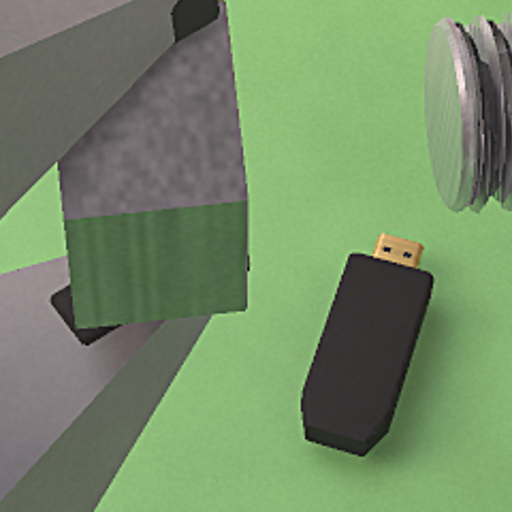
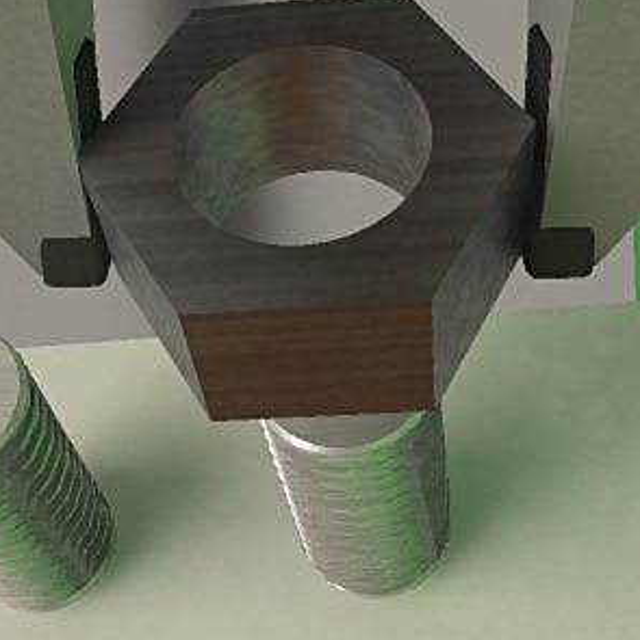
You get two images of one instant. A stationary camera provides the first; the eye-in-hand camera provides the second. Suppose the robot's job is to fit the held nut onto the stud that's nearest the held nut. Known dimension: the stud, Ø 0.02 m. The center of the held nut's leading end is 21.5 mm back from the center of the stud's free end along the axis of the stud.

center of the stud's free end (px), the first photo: (442, 116)
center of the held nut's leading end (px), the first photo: (226, 125)
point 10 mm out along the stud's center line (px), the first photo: (342, 123)
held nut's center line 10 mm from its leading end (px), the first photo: (126, 135)
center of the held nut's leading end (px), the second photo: (317, 260)
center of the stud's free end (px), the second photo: (342, 368)
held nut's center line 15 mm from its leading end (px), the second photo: (302, 155)
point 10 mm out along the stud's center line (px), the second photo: (331, 318)
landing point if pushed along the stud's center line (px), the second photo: (341, 375)
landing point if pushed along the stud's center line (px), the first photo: (441, 109)
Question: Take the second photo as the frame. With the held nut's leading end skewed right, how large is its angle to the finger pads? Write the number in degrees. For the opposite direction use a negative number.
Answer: 4.2
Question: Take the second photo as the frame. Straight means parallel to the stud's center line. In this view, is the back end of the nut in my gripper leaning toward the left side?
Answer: No
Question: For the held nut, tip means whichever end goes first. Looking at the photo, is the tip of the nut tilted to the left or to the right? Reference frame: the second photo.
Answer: To the left.
